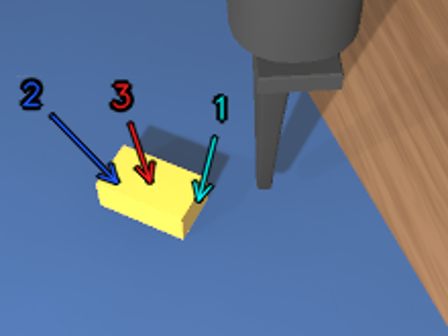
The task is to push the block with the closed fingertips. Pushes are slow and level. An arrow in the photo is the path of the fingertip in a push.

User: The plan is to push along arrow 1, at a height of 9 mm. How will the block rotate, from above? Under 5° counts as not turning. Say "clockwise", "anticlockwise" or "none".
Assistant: clockwise
